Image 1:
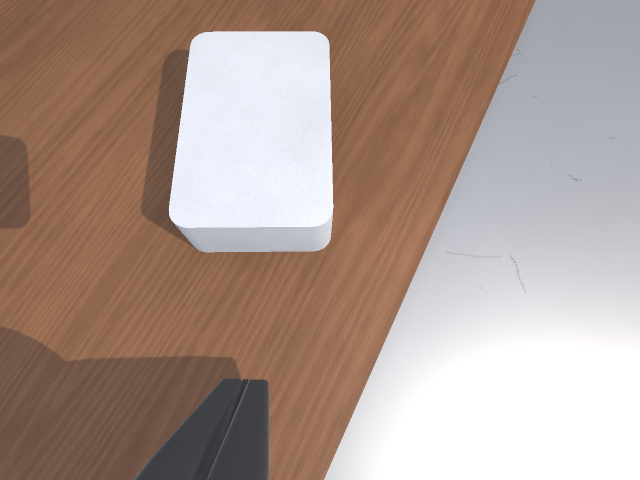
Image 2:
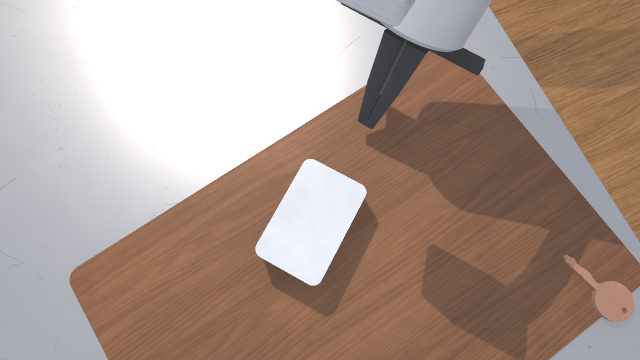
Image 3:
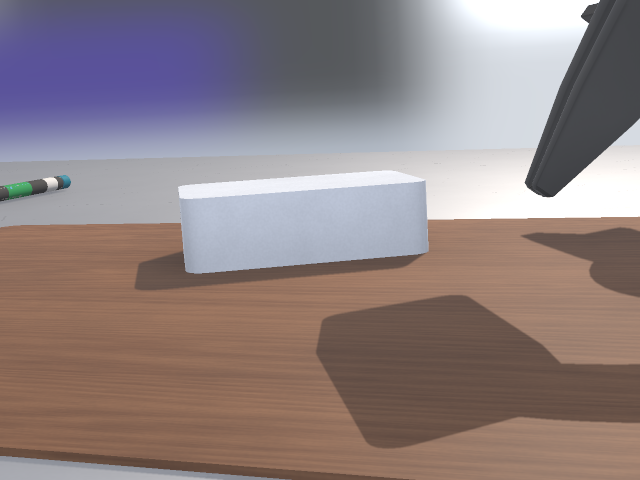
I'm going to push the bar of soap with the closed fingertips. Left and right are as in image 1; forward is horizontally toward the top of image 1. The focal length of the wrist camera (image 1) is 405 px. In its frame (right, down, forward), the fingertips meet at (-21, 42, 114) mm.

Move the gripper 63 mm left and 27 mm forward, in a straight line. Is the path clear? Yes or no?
Yes

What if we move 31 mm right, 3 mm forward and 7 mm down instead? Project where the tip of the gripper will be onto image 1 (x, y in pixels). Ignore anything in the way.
(354, 377)

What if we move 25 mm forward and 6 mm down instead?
(254, 306)

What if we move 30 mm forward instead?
(252, 283)
